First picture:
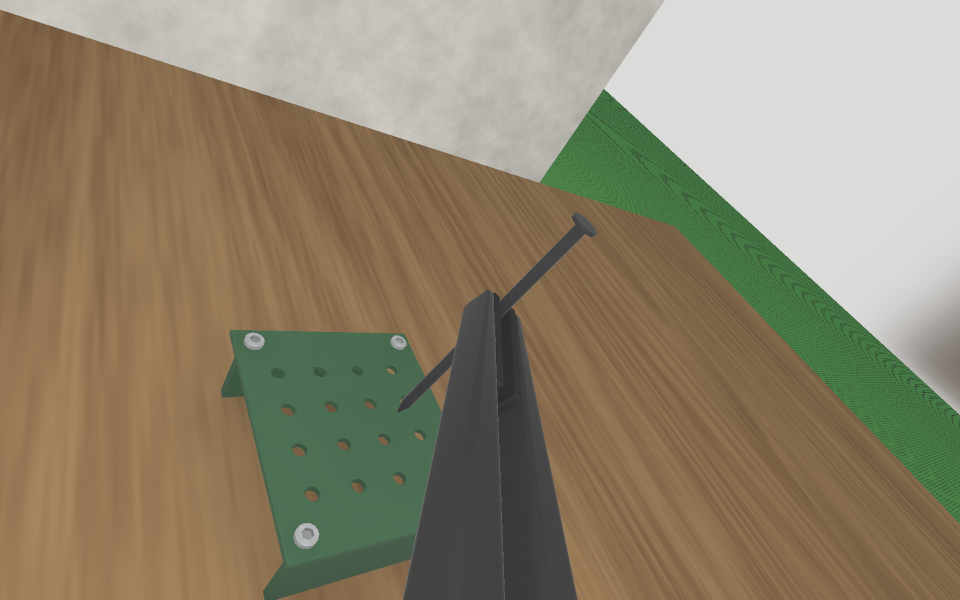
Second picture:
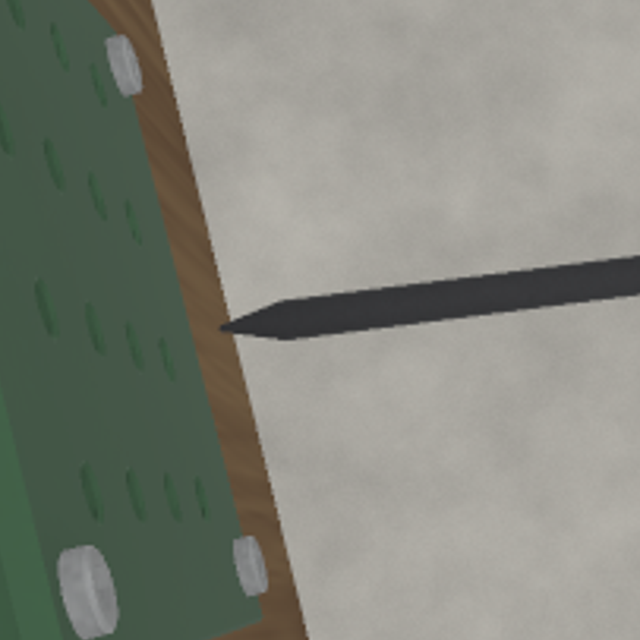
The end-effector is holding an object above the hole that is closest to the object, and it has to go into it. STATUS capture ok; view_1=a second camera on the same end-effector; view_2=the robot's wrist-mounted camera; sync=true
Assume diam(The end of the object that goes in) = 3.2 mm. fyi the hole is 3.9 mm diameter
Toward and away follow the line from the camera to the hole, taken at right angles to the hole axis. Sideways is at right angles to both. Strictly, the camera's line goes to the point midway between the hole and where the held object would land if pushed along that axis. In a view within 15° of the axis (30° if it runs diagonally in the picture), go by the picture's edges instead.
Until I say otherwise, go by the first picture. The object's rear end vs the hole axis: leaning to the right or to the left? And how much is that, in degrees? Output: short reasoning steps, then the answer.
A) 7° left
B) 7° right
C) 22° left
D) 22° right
Tip at [397, 412]
50 mm back along its center line: [505, 304]
If it were straight, that would be at [482, 292]
The difference has a component of 25.2 px to the right
At about 3.96 px/mm, that's 25.2 / 3.96 = 6.4 mm
Its rear end leans asin(6.4 / 50) = 7° that way, so its tip points to the left
=> B
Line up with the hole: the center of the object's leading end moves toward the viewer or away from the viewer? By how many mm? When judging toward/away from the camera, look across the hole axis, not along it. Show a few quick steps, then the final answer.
The first picture: tip at [397, 412], hole at [384, 438]
The second picture: tip at [220, 328], hole at [95, 329]
Let g be the gap along the axis, d the offset away from the first picture's camera, and s the offset to the right in the first picture
s ≈ -1.5 mm
In the first picture it looks 8.2 mm out along the axis: 0.67 g + 0.74 d = 8.2
In the second picture it looks 8.8 mm out along the axis: 0.98 g + 0.1 d - 0.17 s = 8.8
Solving: g = 8.4 mm, d = 3.5 mm
=> toward, 3.5 mm
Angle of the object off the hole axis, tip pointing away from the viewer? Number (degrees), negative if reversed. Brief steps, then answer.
Tip at [397, 412]
50 mm back along its center line: [505, 304]
If it were straight, that would be at [482, 292]
The difference has a component of 5.6 px away from the viewer
At about 1.96 px/mm, that's 5.6 / 1.96 = 2.9 mm
Its rear end leans asin(2.9 / 50) = 3° that way, so its tip points toward the viewer
=> -3
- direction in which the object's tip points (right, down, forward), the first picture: [-0.62, 0.64, 0.45]
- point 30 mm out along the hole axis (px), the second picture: [484, 235]
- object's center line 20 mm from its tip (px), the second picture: [476, 296]
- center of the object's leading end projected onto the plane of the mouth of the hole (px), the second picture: [111, 355]
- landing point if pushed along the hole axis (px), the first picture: [386, 428]
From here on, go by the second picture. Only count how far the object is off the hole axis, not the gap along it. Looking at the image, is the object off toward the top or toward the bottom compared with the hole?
It's off toward the bottom of the image.
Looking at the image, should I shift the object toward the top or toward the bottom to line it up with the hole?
Shift it toward the top of the image.
